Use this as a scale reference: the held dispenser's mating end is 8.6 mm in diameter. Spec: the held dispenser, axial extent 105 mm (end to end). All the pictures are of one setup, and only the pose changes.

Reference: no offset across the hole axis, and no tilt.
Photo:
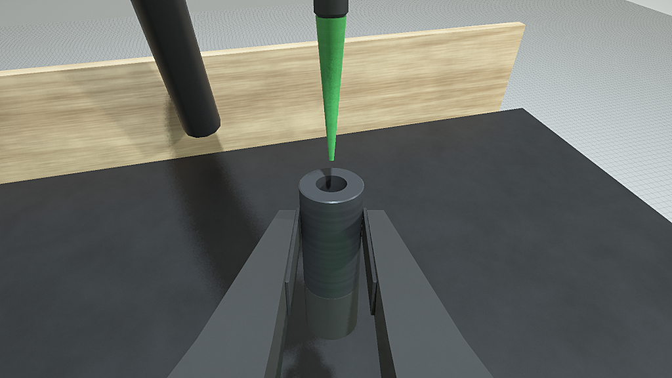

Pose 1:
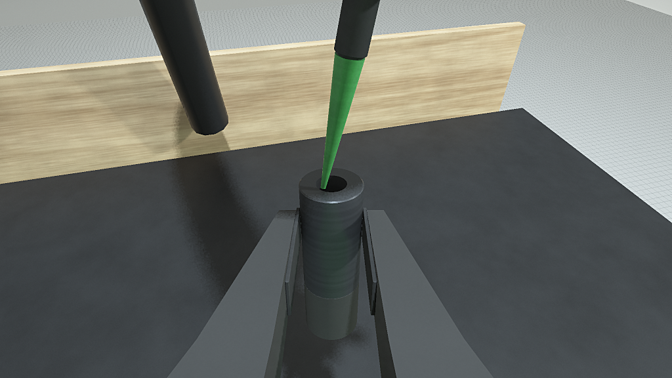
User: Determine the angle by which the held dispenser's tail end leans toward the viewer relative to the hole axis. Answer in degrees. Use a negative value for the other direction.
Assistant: 1
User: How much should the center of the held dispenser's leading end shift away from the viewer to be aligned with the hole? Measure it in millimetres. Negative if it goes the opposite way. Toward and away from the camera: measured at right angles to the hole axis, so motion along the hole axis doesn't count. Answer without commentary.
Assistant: 3.9
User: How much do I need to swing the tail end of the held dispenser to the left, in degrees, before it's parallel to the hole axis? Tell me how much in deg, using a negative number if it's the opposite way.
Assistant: 10
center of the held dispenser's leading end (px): [323, 187]
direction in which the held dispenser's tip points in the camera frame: [-0.18, 0.81, 0.56]

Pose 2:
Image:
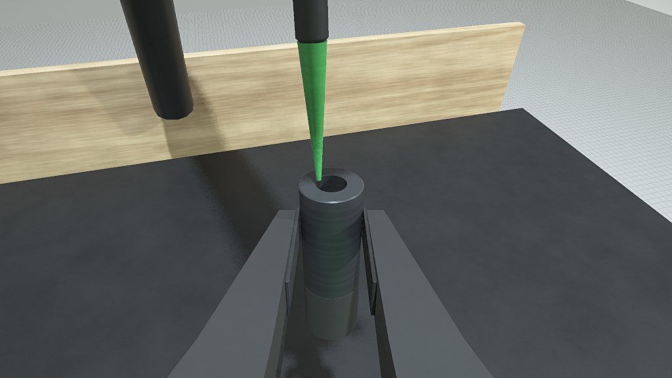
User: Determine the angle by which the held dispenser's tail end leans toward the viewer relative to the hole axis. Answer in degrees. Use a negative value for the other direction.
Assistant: -3
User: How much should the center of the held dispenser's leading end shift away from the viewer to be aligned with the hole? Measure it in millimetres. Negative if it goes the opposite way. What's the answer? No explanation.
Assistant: 2.1
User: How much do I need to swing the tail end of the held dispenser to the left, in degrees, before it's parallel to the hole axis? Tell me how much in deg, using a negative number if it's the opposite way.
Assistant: -1
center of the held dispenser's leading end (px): [318, 179]
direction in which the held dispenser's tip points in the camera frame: [0.02, 0.86, 0.51]

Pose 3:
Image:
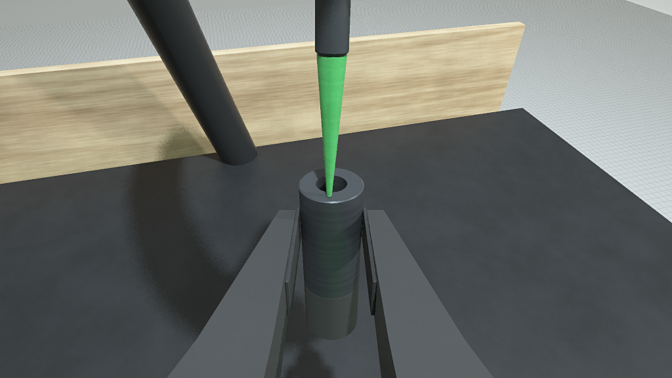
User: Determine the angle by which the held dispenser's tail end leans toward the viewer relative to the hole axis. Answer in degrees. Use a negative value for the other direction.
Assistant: -5
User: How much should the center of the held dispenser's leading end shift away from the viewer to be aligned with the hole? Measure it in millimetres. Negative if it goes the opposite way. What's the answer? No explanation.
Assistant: 7.8
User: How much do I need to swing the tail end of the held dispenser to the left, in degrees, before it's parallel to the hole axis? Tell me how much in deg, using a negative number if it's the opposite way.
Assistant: 1
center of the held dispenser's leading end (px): [329, 195]
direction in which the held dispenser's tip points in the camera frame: [-0.02, 0.88, 0.47]
